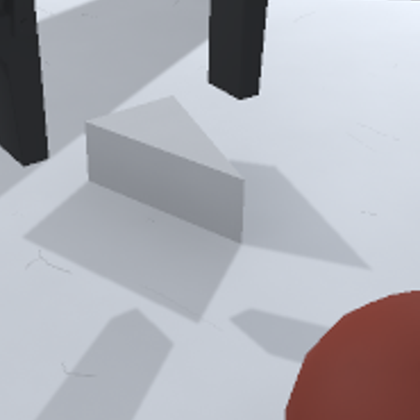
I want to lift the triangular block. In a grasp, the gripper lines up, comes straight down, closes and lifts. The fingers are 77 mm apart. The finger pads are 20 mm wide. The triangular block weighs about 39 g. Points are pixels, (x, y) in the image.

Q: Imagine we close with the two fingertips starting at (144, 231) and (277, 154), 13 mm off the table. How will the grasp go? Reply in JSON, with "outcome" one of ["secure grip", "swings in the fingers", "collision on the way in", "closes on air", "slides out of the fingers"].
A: {"outcome": "secure grip"}
